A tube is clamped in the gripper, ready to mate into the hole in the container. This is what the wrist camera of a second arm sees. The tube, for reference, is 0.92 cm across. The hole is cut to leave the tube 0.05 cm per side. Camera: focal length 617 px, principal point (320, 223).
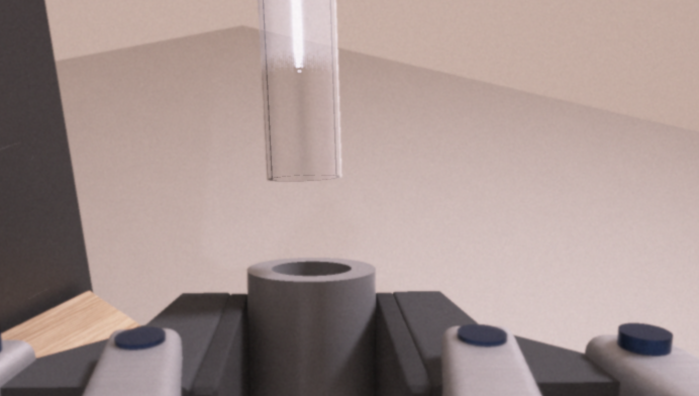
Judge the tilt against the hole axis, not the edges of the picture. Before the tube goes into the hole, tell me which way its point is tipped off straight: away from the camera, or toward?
Away

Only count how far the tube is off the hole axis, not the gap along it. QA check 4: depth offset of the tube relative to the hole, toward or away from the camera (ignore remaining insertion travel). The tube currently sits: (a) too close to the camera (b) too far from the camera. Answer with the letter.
a

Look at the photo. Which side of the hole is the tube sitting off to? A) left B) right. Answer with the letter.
A

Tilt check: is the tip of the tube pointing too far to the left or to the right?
right

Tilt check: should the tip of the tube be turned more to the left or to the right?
left

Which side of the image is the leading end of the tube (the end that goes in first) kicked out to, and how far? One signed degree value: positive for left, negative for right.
-2°
